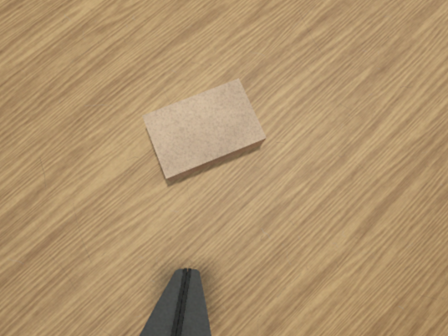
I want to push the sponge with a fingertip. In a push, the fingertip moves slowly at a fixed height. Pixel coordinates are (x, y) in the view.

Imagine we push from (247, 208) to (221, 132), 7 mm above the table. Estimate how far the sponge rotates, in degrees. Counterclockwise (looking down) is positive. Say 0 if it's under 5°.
17
